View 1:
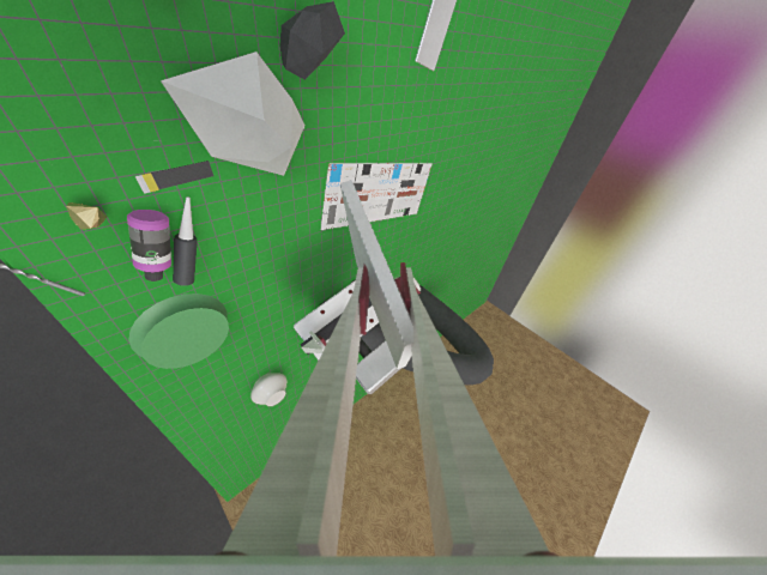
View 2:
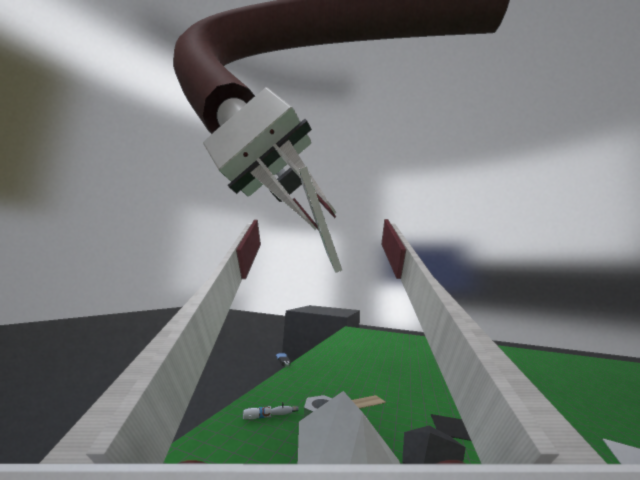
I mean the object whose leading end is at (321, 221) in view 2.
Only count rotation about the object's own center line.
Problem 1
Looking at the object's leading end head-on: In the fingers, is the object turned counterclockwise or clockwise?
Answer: Clockwise
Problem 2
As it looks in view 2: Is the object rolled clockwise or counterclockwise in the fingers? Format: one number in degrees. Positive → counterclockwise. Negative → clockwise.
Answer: -21
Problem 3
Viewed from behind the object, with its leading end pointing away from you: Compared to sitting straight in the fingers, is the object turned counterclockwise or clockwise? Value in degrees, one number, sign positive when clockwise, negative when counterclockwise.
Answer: -21
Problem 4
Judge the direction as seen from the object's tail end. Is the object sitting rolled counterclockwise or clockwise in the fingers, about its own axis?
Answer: Counterclockwise
